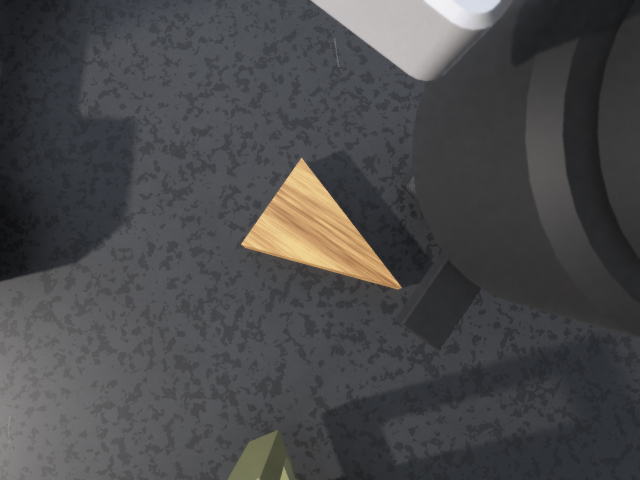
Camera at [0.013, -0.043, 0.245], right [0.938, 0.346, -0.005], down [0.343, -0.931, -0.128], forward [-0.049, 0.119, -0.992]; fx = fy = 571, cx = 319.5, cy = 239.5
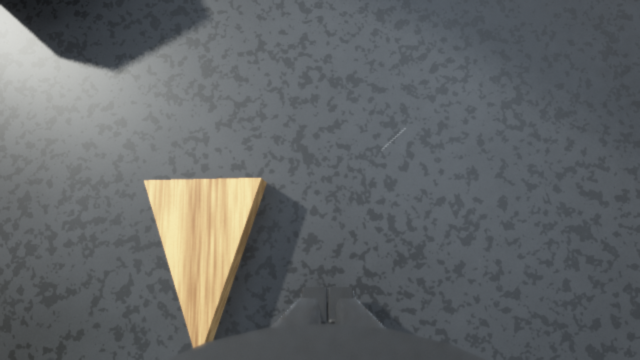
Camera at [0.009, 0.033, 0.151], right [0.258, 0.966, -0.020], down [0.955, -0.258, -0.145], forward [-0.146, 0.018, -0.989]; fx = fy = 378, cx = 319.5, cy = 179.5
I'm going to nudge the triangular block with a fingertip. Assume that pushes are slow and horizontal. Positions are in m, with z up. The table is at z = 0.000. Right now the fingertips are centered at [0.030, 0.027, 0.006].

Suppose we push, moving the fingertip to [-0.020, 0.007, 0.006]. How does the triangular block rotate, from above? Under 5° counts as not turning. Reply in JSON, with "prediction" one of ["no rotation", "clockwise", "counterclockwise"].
{"prediction": "counterclockwise"}

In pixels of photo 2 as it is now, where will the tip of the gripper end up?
[244, 180]

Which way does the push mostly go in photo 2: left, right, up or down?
up

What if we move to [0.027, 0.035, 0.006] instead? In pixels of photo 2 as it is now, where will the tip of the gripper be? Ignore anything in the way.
[344, 280]
